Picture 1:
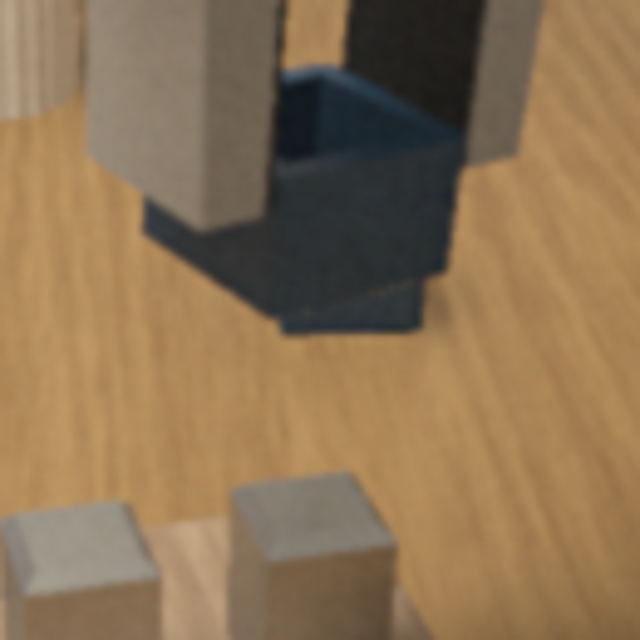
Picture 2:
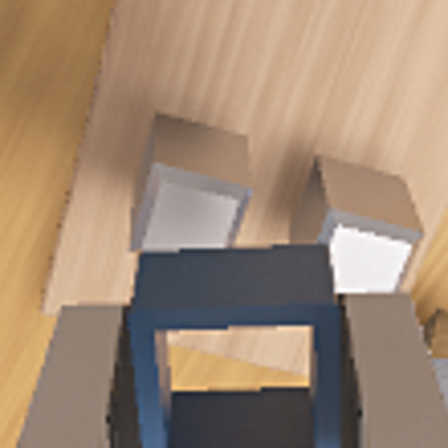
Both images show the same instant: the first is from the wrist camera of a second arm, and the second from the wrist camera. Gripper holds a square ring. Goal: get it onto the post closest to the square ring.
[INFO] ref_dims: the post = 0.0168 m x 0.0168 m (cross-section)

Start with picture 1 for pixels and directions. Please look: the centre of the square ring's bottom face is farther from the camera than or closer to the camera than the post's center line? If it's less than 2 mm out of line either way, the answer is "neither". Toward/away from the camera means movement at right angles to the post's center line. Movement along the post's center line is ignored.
closer
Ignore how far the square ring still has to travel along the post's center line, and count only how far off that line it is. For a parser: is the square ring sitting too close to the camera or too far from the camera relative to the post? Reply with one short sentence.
It is too close to the camera.
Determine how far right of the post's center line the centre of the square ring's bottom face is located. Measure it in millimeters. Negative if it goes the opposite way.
-3.8
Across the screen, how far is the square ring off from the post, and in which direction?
3.8 mm to the left
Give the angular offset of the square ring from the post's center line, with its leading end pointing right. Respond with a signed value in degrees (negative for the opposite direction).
-2
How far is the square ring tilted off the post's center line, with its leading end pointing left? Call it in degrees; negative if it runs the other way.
2
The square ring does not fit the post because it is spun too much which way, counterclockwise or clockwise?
counterclockwise
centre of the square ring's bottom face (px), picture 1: (293, 253)
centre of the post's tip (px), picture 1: (313, 503)
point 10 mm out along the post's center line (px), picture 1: (317, 434)
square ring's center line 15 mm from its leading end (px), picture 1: (304, 126)
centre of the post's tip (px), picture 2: (189, 225)
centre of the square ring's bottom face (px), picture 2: (237, 329)
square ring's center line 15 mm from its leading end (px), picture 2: (237, 390)
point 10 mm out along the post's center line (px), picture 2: (190, 254)
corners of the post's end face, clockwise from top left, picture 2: (161, 180), (239, 200), (216, 269), (141, 250)
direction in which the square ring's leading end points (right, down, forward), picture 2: [0.02, -0.54, 0.84]
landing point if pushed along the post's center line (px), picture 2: (228, 212)
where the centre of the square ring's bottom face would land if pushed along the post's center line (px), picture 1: (281, 526)
